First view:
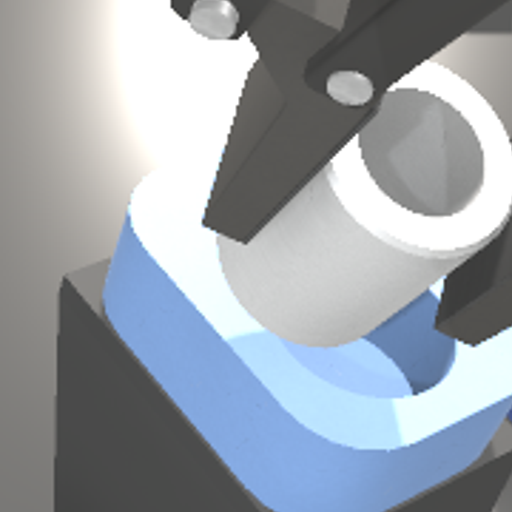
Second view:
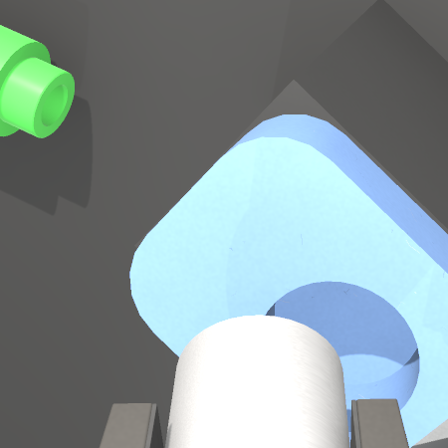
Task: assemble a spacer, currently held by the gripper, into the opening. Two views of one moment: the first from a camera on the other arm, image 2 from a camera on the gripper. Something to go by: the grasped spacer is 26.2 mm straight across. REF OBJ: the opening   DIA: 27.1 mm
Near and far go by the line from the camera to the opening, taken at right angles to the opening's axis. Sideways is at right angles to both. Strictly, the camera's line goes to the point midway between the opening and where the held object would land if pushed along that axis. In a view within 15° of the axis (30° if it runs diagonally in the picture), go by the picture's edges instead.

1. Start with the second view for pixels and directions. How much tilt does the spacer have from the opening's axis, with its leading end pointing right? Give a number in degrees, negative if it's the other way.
-16

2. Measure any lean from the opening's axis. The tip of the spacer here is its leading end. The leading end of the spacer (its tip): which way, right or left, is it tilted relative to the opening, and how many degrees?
Left, 16°

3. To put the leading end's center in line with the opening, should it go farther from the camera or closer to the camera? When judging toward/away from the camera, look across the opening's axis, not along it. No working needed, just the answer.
closer

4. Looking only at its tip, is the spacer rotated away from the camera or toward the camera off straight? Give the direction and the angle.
Toward the camera, 13°

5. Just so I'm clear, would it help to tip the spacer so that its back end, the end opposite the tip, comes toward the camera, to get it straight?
Yes
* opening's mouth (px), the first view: [363, 321]
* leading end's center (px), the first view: [307, 255]
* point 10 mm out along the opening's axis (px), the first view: [388, 271]
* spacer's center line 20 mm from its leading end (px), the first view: [380, 190]
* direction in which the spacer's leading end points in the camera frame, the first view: [-0.31, 0.31, 0.90]
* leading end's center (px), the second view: [259, 378]
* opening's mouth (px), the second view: [335, 358]
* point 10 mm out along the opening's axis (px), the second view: [326, 390]
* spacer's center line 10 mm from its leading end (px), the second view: [258, 429]
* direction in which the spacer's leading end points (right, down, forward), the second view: [0.01, -0.51, 0.86]
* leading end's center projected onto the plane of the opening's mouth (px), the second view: [271, 352]
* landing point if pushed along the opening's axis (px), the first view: [287, 299]

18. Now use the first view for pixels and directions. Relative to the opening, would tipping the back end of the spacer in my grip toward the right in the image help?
No

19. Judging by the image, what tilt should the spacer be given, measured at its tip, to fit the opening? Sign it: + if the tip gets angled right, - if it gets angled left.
14°

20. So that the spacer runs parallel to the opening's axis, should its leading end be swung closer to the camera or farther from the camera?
closer

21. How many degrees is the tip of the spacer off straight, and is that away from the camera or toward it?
14°, away from the camera
